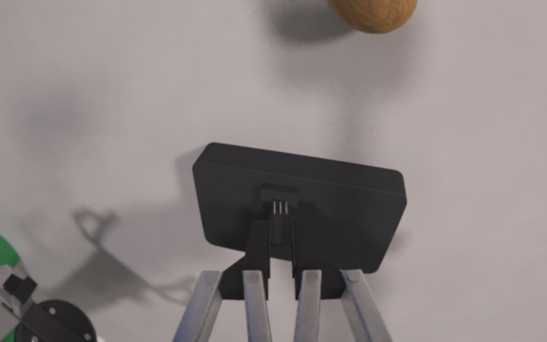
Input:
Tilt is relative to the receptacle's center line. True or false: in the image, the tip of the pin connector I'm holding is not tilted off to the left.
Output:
False
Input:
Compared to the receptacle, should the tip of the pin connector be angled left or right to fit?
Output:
Right.
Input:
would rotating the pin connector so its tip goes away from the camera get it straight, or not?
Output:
yes
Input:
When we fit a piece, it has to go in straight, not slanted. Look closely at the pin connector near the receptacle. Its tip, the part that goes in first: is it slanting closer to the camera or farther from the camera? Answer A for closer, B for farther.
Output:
A
